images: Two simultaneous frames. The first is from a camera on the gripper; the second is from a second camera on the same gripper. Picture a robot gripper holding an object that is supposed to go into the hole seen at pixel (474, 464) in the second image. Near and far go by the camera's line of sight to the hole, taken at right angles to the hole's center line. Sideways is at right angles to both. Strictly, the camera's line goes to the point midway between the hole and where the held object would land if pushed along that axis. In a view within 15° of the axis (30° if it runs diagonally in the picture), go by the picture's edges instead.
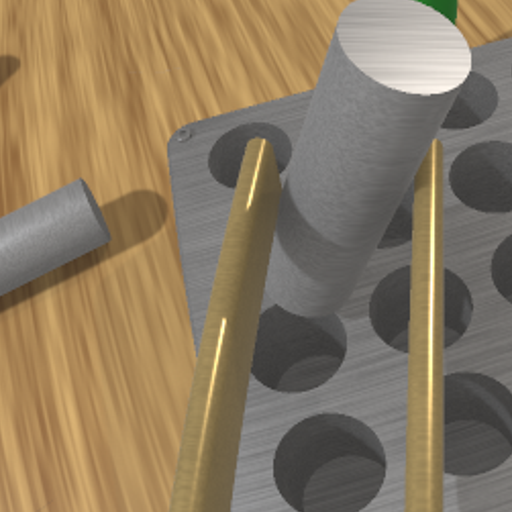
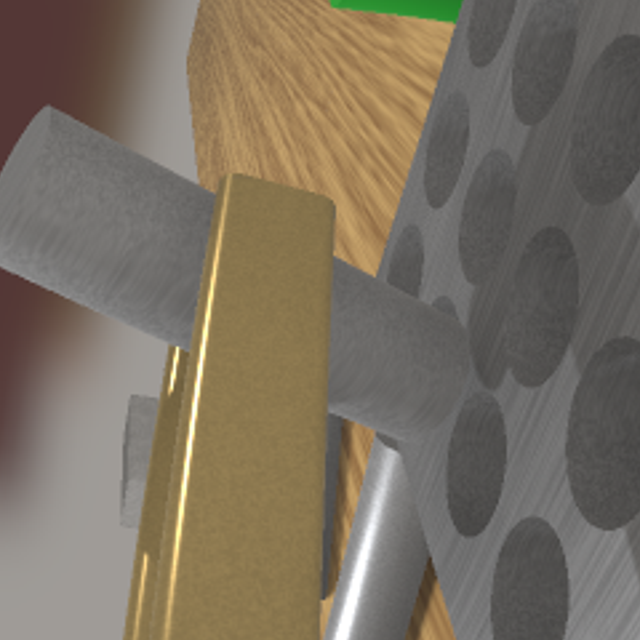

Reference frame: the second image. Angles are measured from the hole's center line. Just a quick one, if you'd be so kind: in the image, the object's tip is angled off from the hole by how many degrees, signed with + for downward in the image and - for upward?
+13°
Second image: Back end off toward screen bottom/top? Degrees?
Toward screen top, 13°
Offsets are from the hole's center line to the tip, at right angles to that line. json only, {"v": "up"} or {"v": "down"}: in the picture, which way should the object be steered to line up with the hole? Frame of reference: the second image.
{"v": "down"}
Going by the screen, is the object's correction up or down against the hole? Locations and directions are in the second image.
The correction is down on the screen.
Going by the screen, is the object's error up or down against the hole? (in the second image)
The error is up on the screen.
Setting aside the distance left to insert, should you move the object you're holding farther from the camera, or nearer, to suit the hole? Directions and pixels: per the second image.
Nearer
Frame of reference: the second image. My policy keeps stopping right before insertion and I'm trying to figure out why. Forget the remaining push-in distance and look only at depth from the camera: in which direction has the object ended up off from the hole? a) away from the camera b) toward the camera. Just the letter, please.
a
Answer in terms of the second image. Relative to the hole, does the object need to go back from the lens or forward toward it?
Forward toward the lens, 5.1 mm.
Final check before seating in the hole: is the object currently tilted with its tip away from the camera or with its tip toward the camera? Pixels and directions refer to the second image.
It is tilted with its tip 18° away from the camera.
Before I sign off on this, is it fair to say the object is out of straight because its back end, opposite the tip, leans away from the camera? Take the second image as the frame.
No
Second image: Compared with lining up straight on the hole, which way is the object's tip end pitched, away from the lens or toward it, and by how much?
Away from the lens, 18°
